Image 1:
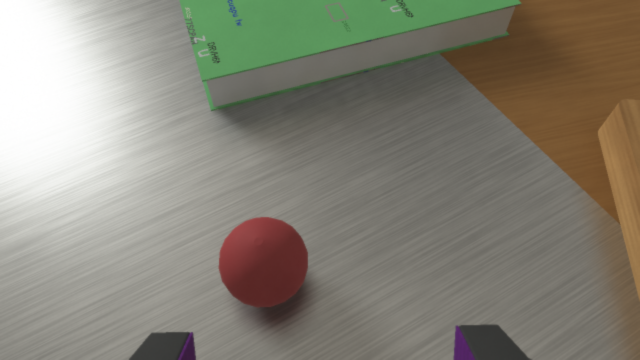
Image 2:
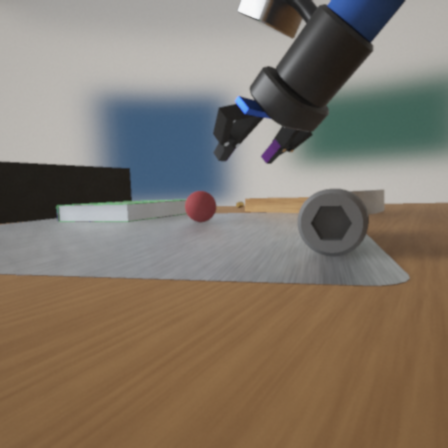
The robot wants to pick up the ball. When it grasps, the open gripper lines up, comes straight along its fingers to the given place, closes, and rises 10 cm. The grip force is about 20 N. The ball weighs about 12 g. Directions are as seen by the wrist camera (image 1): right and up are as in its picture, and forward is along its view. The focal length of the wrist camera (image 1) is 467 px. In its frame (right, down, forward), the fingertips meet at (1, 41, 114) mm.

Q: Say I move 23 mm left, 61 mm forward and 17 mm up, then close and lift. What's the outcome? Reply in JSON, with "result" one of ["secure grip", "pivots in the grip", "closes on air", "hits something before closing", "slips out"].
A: {"result": "secure grip"}

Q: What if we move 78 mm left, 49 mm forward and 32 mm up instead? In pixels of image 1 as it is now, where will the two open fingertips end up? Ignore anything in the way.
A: (8, 207) and (189, 202)

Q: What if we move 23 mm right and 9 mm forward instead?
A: (292, 339) and (532, 333)

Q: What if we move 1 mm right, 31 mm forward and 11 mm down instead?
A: (225, 350) and (428, 345)

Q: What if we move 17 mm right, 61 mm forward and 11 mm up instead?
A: (284, 263) and (453, 259)

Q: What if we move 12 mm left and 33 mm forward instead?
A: (186, 313) and (386, 308)

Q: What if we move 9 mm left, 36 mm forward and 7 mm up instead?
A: (198, 290) and (395, 285)
